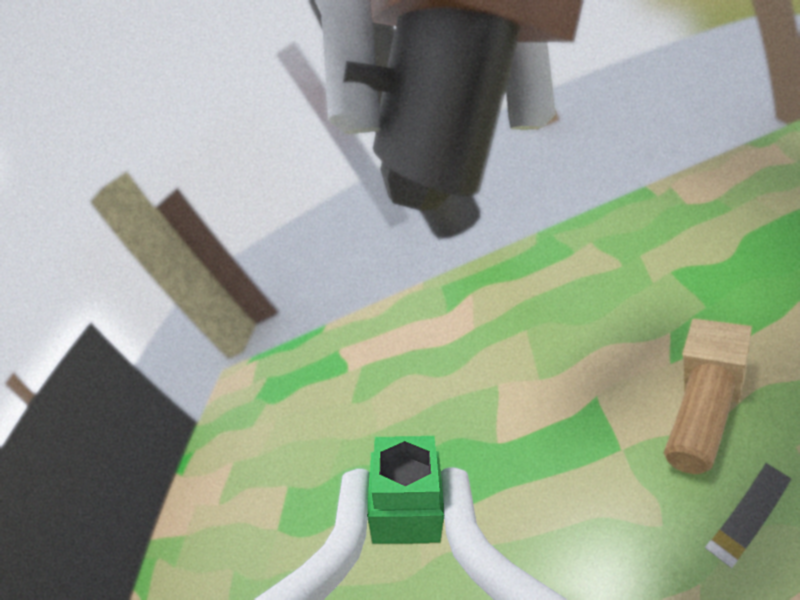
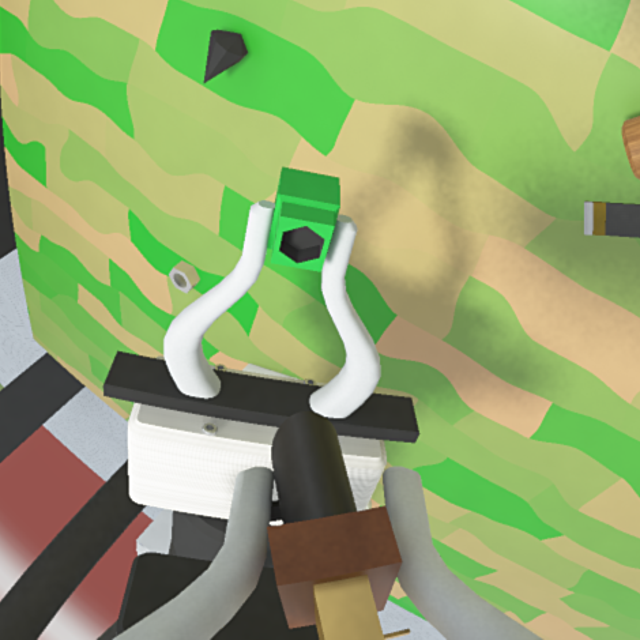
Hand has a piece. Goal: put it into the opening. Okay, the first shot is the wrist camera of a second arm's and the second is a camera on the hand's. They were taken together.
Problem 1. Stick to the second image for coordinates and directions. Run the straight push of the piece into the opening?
Not yet. Tilt the piece's tail end 11.8° to the left, pivoting on its leading end. Roll it 12.7° clockwise, as seen from its tail end. Move the piece 0.0017 m to the left. Then slide it straight in.
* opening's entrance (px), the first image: (405, 462)
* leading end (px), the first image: (412, 202)
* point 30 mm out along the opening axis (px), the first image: (403, 359)
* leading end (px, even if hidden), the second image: (299, 428)
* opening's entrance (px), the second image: (301, 245)
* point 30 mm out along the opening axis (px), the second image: (296, 325)
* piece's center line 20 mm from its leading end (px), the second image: (319, 521)
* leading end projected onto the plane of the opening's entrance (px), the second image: (307, 245)
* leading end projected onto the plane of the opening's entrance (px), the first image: (412, 461)
